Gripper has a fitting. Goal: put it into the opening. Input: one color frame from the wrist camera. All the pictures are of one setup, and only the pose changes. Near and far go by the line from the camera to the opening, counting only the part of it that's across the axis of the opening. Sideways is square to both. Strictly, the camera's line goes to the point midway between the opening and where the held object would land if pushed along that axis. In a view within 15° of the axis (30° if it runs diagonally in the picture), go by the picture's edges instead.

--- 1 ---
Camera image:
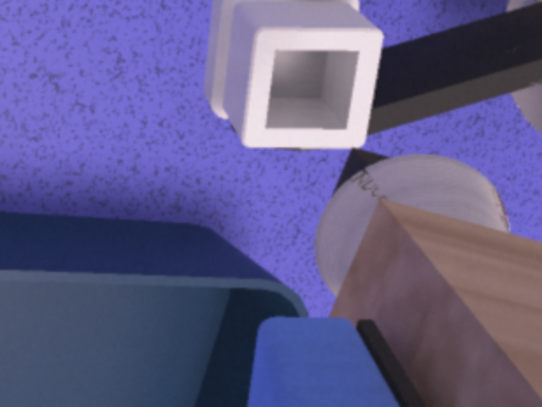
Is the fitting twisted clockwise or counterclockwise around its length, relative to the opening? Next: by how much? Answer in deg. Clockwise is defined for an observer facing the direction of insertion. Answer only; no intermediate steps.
Clockwise, 14.2 degrees
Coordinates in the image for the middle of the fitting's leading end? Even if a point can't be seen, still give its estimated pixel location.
(375, 196)
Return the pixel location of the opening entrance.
(311, 90)
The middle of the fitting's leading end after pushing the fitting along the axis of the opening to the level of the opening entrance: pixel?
(310, 111)

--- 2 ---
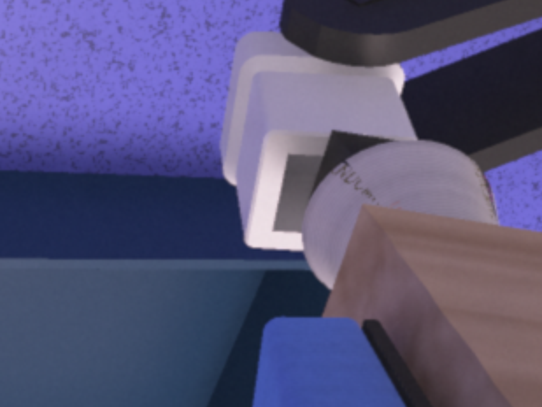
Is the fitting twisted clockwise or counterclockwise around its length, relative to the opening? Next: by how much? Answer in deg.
Clockwise, 9.1 degrees
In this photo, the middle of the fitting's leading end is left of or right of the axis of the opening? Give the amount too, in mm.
Right, 4.1 mm
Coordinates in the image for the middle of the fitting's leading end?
(359, 175)
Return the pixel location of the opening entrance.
(328, 196)
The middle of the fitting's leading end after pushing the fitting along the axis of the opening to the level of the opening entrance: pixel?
(356, 166)

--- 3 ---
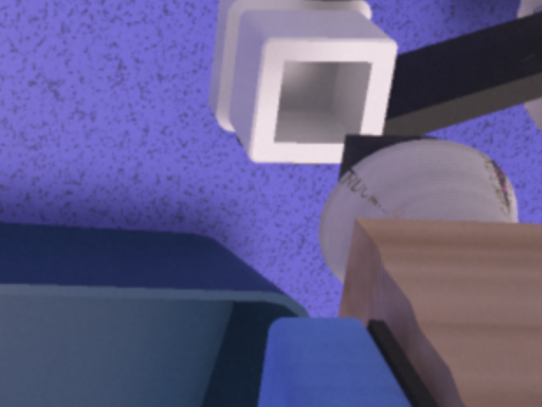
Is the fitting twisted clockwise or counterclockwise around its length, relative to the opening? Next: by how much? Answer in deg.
0.0 degrees
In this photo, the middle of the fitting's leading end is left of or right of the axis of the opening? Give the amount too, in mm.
Right, 1.2 mm
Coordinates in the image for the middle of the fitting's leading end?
(382, 174)
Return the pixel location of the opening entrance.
(322, 103)
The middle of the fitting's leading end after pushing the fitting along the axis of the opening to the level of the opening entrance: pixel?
(329, 110)

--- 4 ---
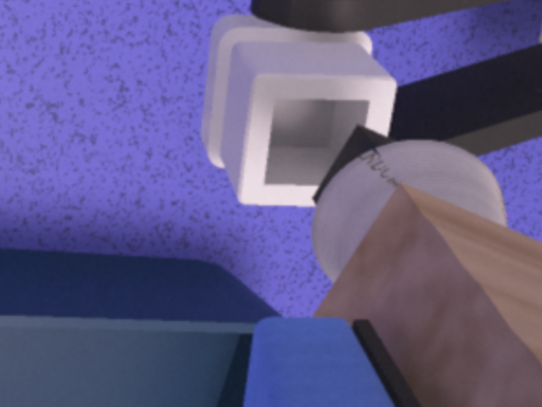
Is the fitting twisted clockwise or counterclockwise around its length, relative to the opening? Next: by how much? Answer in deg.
Clockwise, 22.4 degrees
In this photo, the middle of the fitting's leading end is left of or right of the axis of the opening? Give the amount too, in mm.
Right, 3.9 mm
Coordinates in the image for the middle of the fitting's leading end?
(371, 176)
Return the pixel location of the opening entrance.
(315, 143)
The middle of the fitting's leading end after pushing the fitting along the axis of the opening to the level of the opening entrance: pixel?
(346, 142)

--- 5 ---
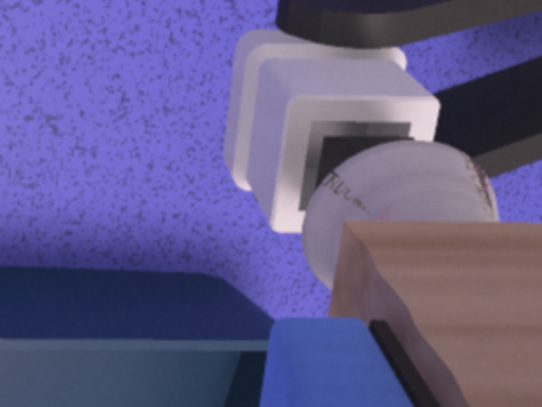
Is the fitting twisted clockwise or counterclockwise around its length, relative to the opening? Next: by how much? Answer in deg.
0.0 degrees
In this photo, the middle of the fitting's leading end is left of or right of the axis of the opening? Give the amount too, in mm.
0.0 mm
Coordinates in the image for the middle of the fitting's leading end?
(359, 175)
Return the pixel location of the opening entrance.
(353, 167)
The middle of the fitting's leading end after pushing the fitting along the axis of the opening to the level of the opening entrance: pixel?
(353, 167)

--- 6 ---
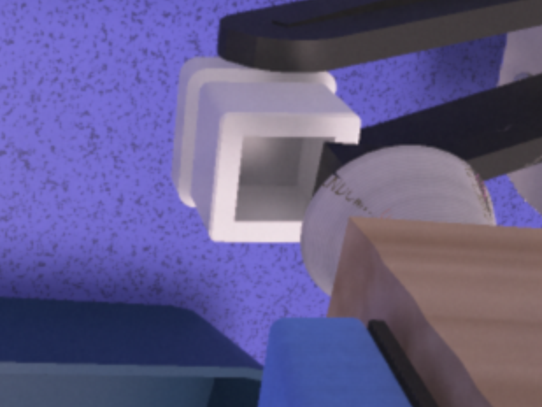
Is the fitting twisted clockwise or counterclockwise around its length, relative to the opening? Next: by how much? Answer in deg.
Clockwise, 3.4 degrees
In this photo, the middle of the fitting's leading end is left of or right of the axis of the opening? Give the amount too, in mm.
Right, 5.5 mm
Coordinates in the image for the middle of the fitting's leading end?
(357, 183)
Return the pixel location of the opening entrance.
(284, 180)
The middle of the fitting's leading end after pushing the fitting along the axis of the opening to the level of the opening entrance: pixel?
(329, 151)

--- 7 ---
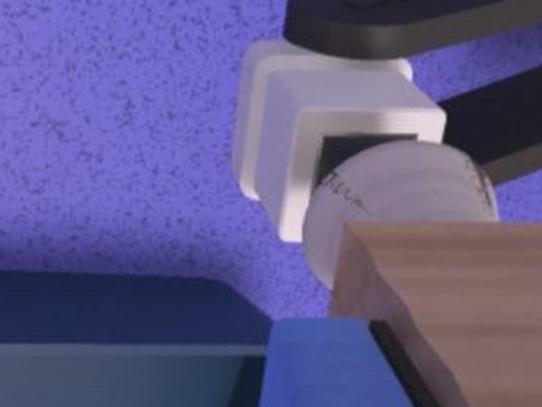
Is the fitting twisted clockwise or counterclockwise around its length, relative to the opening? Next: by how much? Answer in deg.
Counterclockwise, 0.1 degrees
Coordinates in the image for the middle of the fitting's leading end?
(359, 175)
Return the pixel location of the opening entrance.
(361, 178)
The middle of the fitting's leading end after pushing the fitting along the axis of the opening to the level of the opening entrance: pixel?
(351, 164)

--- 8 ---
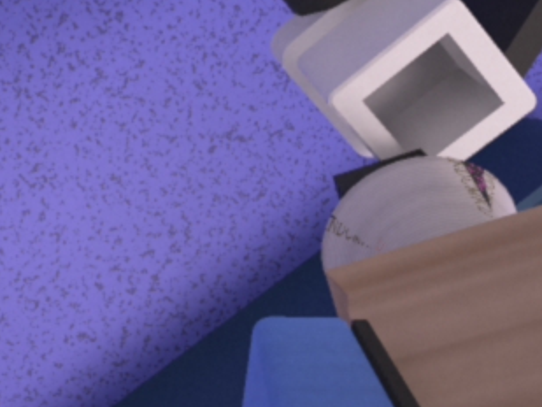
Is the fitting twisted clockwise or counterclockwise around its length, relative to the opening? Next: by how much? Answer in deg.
Clockwise, 22.9 degrees
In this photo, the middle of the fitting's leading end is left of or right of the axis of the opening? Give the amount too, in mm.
Left, 11.6 mm
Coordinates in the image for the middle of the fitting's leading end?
(385, 199)
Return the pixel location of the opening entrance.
(433, 102)
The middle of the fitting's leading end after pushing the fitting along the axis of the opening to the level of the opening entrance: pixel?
(381, 194)
